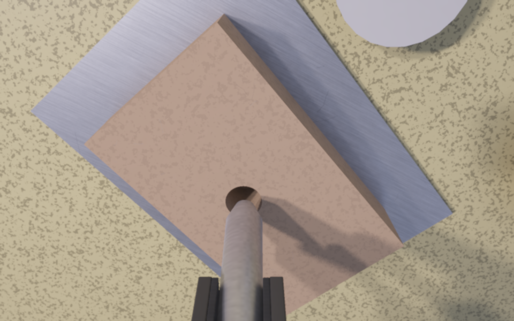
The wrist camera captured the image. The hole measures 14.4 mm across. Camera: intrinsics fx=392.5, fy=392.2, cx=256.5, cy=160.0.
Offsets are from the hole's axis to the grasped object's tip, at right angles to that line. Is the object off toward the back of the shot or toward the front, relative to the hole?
Toward the front

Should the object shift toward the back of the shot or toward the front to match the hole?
Toward the back

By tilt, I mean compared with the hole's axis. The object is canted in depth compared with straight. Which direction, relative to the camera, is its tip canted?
Toward the camera
